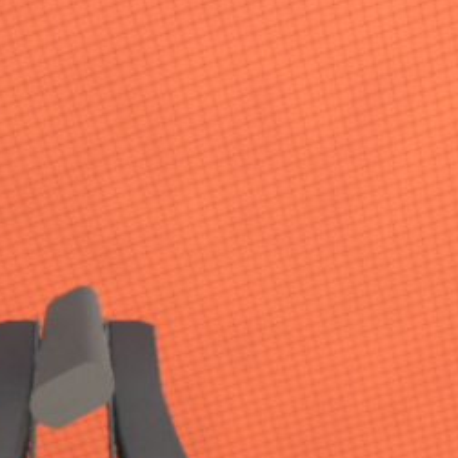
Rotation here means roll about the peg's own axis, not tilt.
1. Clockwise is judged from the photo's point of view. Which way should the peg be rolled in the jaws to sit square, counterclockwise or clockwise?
clockwise
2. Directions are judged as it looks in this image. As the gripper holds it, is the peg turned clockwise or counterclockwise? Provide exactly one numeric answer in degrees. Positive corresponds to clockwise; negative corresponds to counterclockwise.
-29
